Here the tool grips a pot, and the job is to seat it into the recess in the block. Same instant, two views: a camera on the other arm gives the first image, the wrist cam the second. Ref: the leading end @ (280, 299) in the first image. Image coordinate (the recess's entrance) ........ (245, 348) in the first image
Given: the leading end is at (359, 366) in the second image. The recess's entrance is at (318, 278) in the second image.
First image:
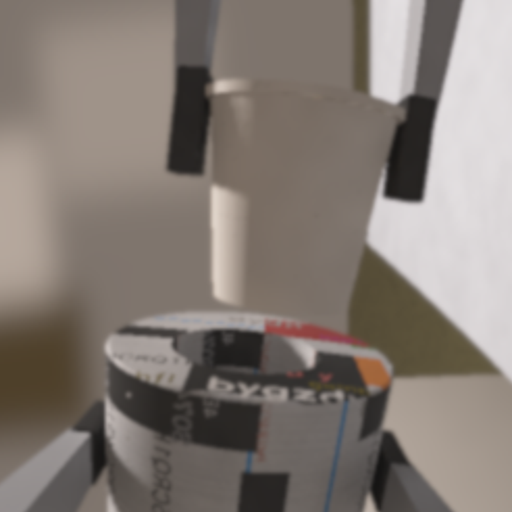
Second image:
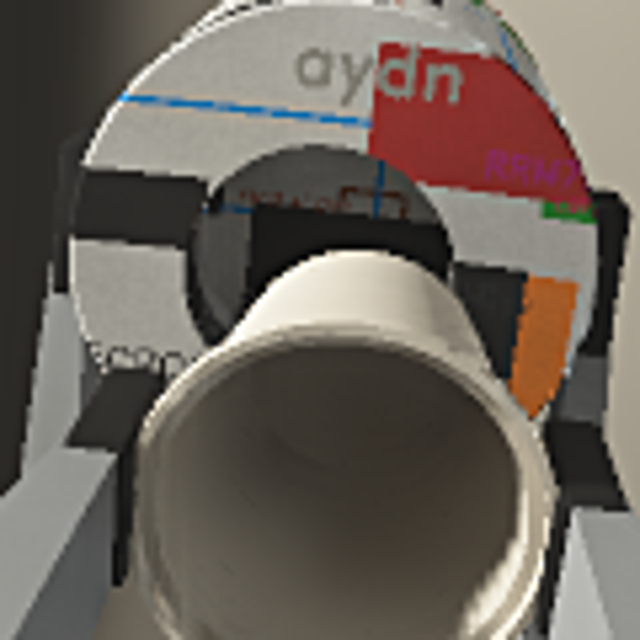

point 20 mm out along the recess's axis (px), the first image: (255, 254)
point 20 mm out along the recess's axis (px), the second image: (305, 336)
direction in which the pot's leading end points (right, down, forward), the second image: [0.01, -0.46, 0.89]
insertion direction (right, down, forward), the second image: [0.01, -0.46, 0.89]
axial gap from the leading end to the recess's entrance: 12.4 mm
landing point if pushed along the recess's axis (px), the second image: (363, 328)
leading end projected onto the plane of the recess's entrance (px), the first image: (273, 358)
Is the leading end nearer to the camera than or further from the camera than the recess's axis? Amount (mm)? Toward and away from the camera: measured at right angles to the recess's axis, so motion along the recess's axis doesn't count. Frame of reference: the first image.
nearer, 5.3 mm
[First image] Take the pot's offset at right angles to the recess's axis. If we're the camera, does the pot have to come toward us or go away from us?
away from us
